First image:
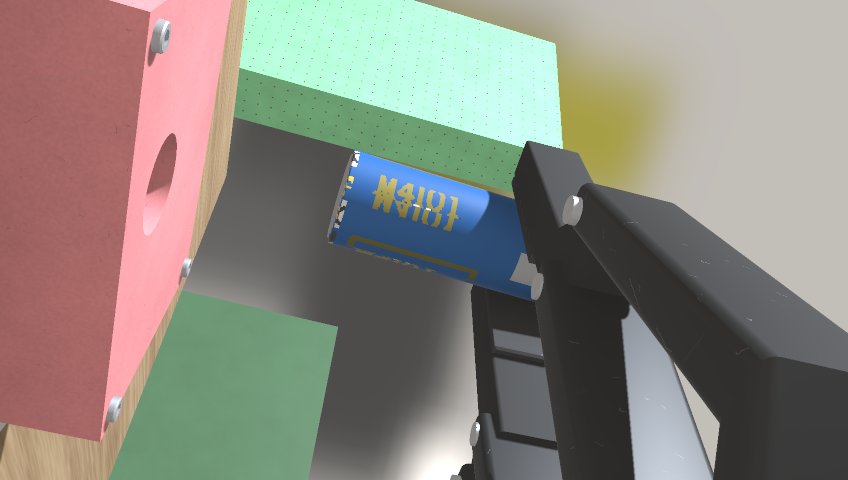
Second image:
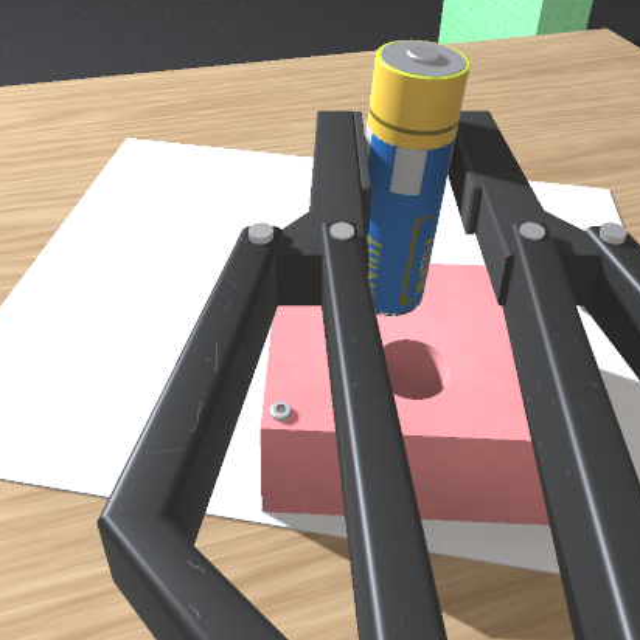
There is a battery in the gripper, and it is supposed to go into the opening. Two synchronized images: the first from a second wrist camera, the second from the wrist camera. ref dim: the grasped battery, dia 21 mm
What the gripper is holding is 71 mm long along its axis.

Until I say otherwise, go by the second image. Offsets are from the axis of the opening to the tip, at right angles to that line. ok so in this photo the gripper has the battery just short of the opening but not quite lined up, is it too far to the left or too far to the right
too far to the left

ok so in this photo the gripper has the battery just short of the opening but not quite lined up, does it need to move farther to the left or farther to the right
farther to the right

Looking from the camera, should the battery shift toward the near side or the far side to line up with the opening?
Far side

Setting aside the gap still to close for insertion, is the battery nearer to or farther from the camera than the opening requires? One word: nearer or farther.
nearer

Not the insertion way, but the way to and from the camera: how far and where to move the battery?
8.7 mm farther from the camera

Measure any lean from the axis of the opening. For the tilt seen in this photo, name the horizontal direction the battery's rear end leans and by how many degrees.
Right, 2.2°

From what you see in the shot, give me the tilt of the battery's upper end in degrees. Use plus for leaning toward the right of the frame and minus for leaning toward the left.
2.2°
